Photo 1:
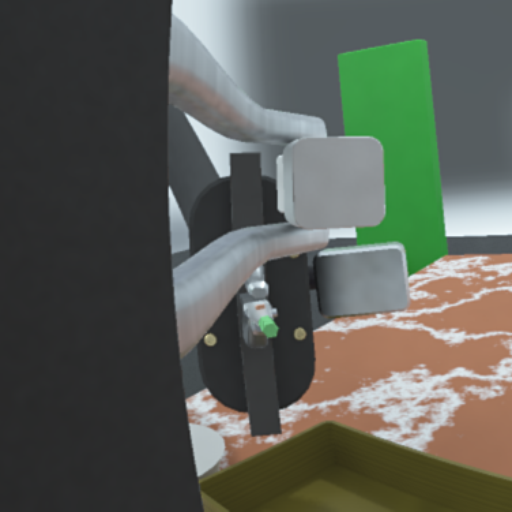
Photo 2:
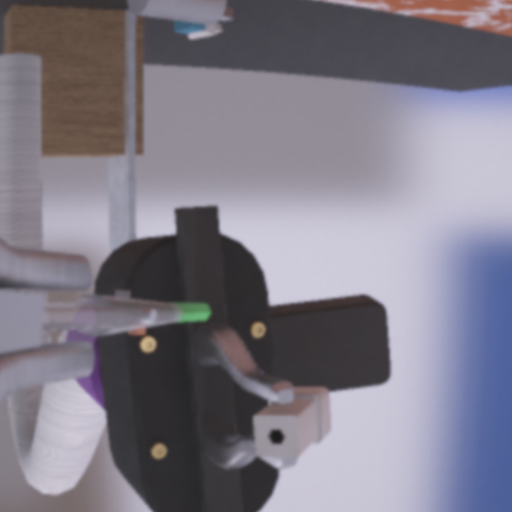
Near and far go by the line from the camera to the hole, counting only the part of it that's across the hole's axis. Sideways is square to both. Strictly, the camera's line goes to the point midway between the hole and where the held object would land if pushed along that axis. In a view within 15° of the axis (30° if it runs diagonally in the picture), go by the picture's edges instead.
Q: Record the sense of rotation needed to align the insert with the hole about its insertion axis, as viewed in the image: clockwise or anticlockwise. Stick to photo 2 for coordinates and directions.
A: anticlockwise
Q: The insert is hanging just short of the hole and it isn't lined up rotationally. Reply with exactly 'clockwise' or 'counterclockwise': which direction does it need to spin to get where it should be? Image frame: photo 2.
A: counterclockwise
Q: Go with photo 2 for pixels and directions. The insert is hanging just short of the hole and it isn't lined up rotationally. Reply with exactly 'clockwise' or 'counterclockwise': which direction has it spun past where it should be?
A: clockwise
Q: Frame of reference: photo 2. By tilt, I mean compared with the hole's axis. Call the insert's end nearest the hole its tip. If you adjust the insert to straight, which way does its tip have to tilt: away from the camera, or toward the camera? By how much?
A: Toward the camera, 6 degrees
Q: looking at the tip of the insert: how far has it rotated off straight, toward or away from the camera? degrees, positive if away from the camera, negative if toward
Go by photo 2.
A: +6°
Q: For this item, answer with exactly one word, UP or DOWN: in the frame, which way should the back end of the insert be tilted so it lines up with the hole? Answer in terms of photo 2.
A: DOWN
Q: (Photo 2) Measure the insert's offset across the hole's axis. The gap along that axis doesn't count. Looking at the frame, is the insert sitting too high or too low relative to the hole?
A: Too high
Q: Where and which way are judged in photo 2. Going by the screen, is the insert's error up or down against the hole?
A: The error is up on the screen.
